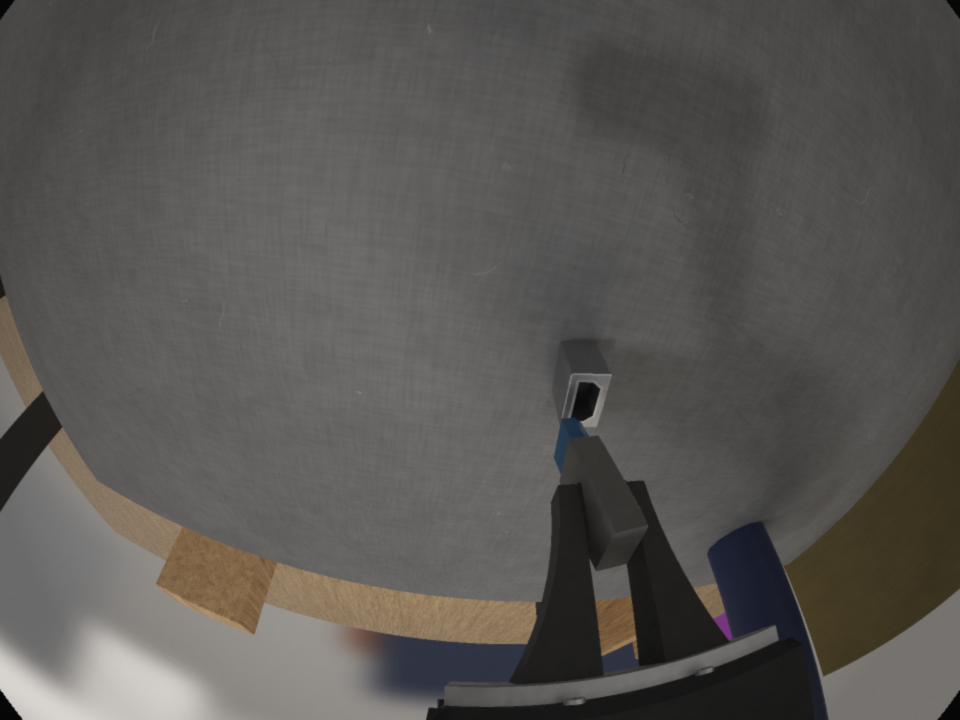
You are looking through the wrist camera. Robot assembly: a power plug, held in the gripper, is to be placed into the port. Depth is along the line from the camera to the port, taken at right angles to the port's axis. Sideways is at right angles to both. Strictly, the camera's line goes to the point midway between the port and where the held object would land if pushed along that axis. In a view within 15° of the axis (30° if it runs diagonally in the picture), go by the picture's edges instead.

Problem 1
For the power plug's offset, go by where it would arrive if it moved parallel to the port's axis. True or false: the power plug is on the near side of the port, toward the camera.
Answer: False
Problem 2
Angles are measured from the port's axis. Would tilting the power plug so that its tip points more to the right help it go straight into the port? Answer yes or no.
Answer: yes
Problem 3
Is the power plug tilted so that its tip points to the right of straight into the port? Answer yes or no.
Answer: no
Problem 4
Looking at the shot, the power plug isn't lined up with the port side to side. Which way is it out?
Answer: Left
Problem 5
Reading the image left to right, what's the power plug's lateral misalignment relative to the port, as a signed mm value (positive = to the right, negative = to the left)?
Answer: -10.3 mm
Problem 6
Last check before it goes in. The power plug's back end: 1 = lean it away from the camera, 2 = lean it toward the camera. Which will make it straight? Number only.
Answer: 1
